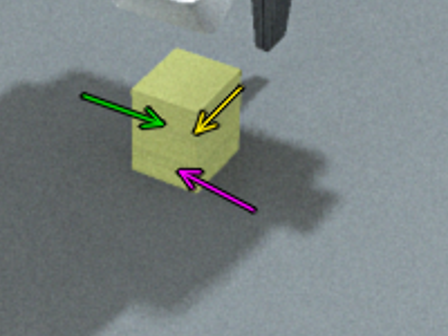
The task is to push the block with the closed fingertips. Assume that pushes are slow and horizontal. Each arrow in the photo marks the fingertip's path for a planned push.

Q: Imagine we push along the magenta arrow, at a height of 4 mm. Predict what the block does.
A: It slides, and turns clockwise by about 20° (seen from above).
